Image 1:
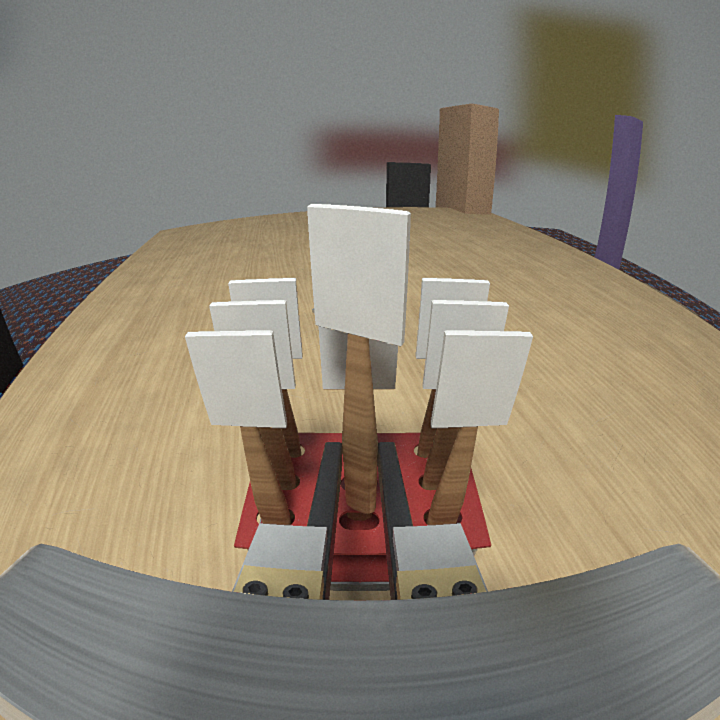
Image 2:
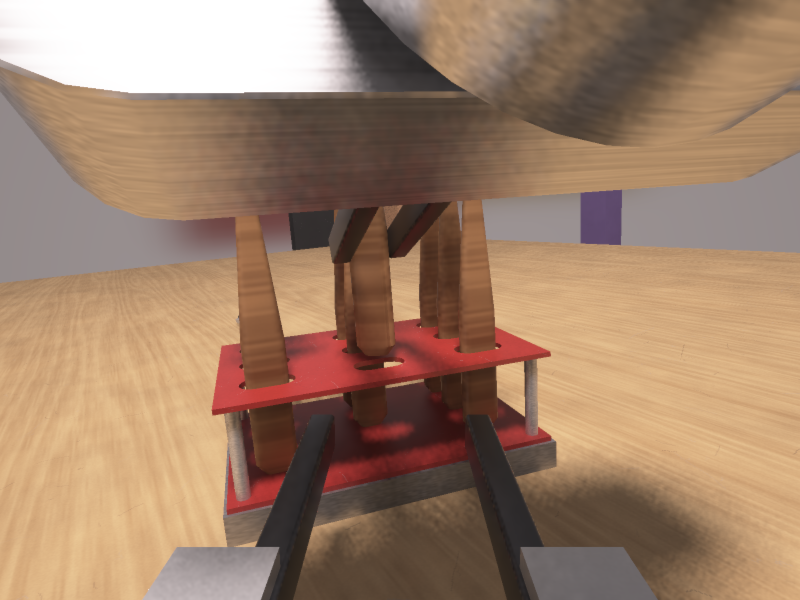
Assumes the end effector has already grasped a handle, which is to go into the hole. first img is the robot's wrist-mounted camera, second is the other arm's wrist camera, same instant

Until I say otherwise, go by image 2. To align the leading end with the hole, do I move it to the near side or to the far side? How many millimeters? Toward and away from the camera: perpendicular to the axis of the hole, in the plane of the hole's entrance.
6 mm to the near side
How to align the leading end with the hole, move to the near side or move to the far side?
near side
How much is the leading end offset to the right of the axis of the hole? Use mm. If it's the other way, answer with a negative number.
-1
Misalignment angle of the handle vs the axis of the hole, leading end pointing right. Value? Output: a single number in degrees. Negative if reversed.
0
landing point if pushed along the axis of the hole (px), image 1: (360, 510)
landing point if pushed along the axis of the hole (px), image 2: (377, 359)
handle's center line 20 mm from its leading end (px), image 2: (372, 304)
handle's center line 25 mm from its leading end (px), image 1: (360, 479)
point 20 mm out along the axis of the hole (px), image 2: (375, 312)
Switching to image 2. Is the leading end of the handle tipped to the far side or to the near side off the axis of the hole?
far side
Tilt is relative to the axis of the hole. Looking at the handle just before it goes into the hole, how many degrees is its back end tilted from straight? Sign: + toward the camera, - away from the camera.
+2°
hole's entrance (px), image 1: (359, 519)
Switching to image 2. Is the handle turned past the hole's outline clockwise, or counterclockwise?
clockwise
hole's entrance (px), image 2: (379, 363)
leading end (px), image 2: (377, 353)
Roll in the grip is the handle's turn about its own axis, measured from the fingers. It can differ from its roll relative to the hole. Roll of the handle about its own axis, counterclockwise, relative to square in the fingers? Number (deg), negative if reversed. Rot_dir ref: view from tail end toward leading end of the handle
-27
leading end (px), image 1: (360, 508)
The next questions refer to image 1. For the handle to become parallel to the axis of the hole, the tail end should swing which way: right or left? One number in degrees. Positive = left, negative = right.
-1
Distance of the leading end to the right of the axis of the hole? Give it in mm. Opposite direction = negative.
1
